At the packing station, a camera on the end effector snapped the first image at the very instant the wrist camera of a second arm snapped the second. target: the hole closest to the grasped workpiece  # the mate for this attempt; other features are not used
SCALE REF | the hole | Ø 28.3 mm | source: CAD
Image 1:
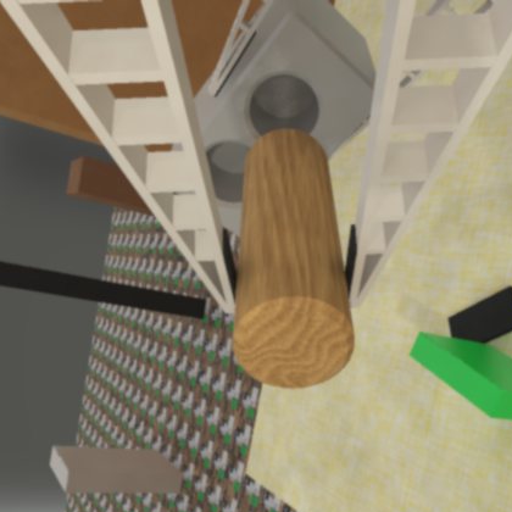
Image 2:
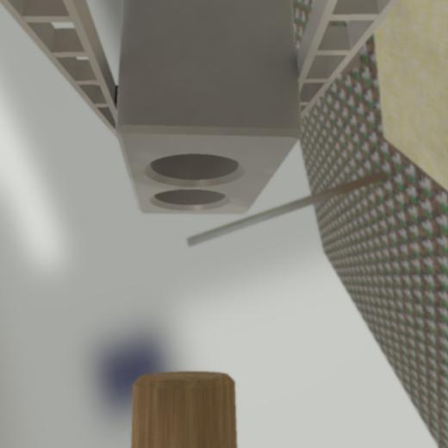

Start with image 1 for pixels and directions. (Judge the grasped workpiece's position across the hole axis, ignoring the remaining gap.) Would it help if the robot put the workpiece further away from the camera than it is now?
Yes
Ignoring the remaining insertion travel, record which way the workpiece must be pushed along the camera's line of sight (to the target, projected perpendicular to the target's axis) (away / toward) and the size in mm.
Away, 5.9 mm
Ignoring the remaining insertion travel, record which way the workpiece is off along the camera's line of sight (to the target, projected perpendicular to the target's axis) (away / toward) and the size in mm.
Toward, 5.9 mm
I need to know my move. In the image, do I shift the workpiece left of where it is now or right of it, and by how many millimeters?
Left of it, 0.8 mm
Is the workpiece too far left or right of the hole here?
right
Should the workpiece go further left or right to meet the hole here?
left
